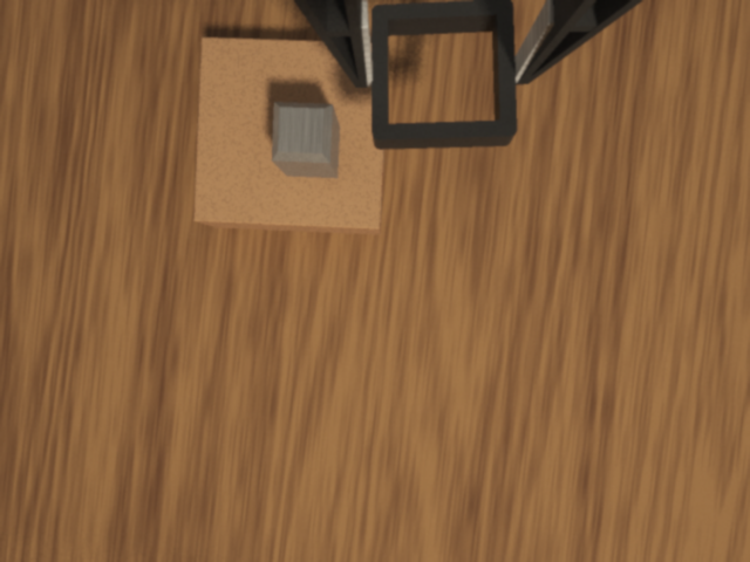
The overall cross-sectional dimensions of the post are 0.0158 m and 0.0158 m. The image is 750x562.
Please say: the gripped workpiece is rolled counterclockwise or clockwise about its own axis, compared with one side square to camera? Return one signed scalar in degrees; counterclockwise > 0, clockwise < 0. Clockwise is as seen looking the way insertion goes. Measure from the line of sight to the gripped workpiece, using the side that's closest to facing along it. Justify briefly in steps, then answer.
Across its bottom, its midline runs from (373, 85) to (509, 80)
Square to the camera, that would run from (374, 75) to (508, 90)
So it's rolled about 9° counterclockwise
Answer: 9

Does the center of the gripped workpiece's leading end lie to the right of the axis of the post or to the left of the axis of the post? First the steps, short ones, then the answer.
Bottom at (440, 83), post at (300, 130)
Gap along the axis ≈ 10.5 mm
Pushed straight on, it lands at (436, 99)
Its miss has a component of 138.4 px right
Scale that way ≈ 3.81 px/mm
Offset = 138.4 / 3.81 = 36.3 mm
Answer: right

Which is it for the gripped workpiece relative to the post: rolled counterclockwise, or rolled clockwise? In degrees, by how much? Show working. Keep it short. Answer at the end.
Across its bottom, its midline runs from (373, 85) to (509, 80)
Matched to the post, that would run from (373, 81) to (509, 84)
So it's rolled about 3° counterclockwise
Answer: counterclockwise, 3°

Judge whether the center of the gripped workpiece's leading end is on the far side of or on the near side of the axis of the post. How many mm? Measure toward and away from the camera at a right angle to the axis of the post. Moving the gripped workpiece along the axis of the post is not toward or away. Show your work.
Bottom at (440, 83), post at (300, 130)
Gap along the axis ≈ 10.5 mm
Pushed straight on, it lands at (436, 99)
Its miss has a component of 12.7 px to the far side
Scale that way ≈ 3.81 px/mm
Offset = 12.7 / 3.81 = 3.3 mm
Answer: far side, 3.3 mm

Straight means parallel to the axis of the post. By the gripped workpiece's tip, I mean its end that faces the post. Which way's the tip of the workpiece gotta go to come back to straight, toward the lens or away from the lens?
Away

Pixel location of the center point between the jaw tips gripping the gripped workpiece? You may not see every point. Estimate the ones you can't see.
(441, 75)

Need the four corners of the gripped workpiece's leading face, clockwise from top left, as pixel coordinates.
(373, 22), (507, 16), (511, 146), (373, 150)

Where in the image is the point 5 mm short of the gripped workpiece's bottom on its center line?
(442, 72)

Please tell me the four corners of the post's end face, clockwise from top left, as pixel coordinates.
(279, 106), (324, 108), (322, 153), (277, 151)

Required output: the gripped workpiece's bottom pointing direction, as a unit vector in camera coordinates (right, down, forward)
[0.06, 0.09, 0.99]

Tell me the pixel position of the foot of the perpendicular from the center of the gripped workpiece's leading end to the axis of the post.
(292, 116)
